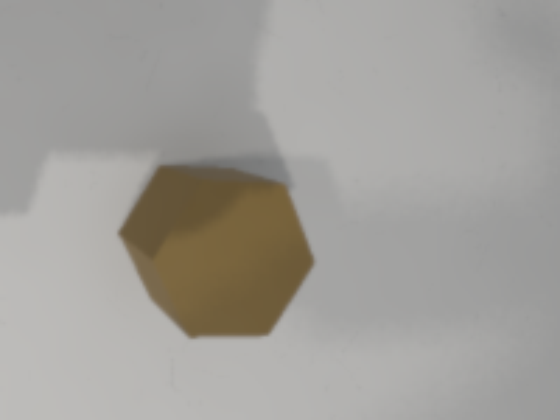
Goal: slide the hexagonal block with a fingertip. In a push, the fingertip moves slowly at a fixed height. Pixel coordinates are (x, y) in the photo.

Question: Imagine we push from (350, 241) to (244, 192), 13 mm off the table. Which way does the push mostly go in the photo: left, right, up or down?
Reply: left

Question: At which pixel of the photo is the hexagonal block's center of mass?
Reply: (213, 246)

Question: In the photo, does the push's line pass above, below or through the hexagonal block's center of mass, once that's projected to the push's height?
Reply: Above it

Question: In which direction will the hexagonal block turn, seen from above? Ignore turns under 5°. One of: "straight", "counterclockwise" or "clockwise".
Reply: counterclockwise
